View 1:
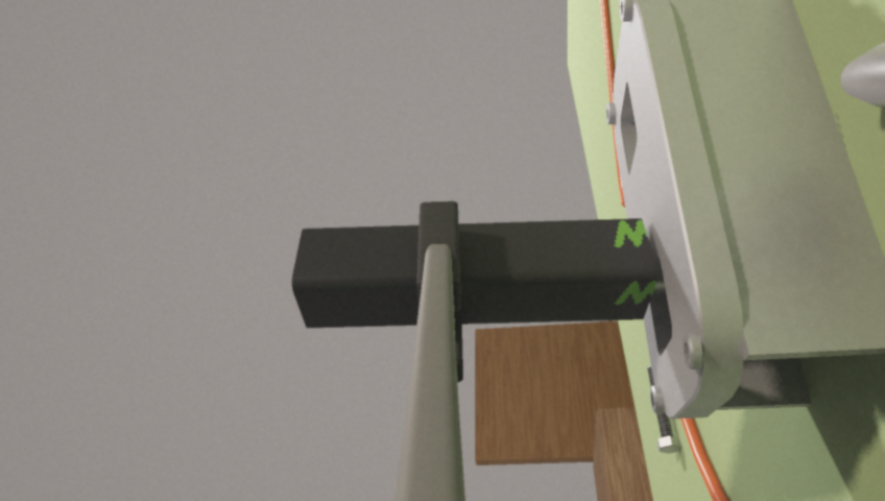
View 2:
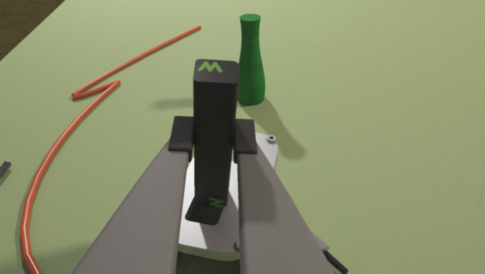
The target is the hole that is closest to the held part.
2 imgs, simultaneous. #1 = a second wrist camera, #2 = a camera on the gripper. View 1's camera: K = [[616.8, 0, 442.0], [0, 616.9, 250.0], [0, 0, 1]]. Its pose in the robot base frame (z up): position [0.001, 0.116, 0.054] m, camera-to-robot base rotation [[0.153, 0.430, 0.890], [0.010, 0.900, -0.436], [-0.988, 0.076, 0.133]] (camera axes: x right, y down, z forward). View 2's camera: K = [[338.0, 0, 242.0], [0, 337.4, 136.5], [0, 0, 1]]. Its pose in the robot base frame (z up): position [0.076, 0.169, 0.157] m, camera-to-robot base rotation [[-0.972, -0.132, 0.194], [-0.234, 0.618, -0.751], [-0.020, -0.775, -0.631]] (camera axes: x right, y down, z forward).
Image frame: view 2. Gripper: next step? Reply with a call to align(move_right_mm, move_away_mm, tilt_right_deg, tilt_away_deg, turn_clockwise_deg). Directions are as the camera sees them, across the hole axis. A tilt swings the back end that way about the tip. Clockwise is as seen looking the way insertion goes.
align(-3.8, -7.3, -6, 3, 16)
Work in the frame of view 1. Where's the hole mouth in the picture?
(659, 307)
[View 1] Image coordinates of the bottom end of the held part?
(641, 269)
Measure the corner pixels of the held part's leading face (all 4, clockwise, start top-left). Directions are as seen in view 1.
(640, 213), (659, 274), (641, 324), (626, 264)
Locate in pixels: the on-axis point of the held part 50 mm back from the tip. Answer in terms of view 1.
(394, 276)
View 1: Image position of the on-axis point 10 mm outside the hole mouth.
(606, 310)
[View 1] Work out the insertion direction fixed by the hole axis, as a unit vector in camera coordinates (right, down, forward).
[0.99, -0.08, -0.13]
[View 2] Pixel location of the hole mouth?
(205, 209)
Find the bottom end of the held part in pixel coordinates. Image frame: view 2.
(211, 193)
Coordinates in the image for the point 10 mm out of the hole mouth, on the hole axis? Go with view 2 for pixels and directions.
(203, 195)
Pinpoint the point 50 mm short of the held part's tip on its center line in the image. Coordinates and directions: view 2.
(214, 111)
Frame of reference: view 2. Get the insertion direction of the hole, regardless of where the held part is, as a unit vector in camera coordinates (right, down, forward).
[0.02, 0.78, 0.63]
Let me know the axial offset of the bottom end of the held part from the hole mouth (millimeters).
2.3 mm
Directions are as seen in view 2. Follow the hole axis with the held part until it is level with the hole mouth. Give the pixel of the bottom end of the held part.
(211, 196)
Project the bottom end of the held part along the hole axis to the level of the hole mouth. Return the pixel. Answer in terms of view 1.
(652, 268)
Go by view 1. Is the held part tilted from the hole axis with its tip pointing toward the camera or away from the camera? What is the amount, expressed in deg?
away, 6 deg
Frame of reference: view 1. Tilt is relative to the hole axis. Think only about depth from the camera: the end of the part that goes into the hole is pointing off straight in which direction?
Away from the camera
